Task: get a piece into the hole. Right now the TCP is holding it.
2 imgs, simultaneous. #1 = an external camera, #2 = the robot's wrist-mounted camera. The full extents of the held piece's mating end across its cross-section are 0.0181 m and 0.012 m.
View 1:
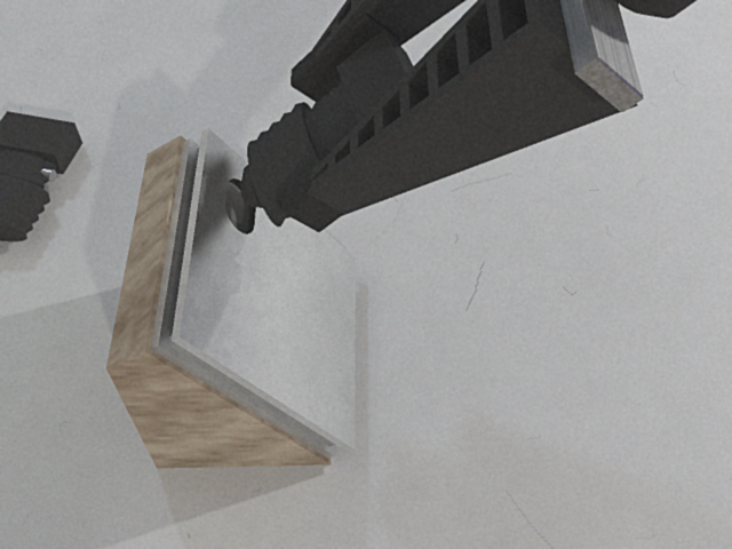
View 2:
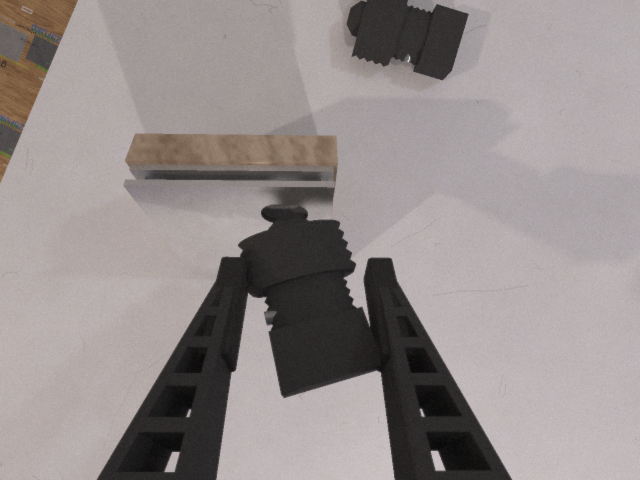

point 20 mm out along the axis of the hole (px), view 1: (289, 182)
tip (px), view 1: (246, 196)
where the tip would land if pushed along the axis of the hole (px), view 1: (237, 201)
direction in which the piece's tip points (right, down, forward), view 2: [-0.26, -0.83, 0.49]
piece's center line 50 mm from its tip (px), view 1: (366, 101)
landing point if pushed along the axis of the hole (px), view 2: (286, 212)
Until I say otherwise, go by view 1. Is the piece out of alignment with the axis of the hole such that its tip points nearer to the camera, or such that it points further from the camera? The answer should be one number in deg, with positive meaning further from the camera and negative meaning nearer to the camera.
-10.5
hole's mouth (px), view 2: (284, 214)
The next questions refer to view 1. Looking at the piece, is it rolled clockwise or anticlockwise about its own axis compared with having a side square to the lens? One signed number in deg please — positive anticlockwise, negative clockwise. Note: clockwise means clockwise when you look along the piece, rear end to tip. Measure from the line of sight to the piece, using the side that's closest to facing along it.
34.0
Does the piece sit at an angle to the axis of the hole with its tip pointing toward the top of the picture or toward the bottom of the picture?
down
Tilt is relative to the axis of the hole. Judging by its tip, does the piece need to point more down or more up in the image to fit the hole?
up
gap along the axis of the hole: 0.0038 m
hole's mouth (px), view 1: (240, 206)
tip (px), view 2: (286, 219)
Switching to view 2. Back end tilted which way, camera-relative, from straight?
Toward the camera.
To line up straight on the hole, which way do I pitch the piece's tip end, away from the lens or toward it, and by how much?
Toward the lens, 3.5°
